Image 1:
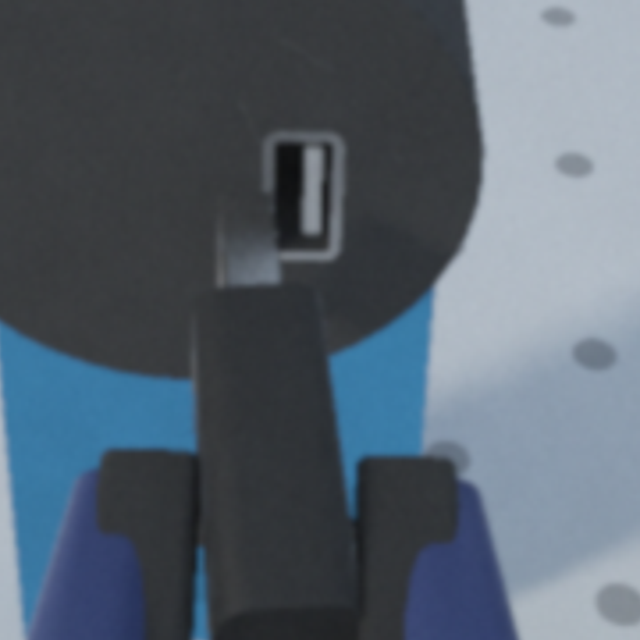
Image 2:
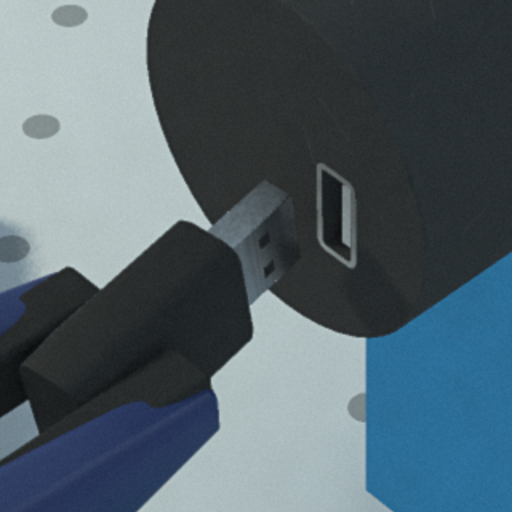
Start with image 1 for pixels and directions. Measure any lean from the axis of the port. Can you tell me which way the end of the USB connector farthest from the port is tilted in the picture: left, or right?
Right
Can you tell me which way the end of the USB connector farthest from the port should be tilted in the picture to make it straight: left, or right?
Left
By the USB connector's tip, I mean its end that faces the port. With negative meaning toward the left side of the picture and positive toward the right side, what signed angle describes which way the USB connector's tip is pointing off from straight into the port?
-6°
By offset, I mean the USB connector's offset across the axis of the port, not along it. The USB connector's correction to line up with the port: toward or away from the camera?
Toward
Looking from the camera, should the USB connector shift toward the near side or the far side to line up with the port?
Near side
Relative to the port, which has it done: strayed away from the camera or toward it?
away
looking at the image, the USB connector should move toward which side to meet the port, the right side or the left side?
the right side
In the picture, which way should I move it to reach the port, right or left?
right
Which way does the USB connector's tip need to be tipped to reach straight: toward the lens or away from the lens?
Away from the lens, by 7°.
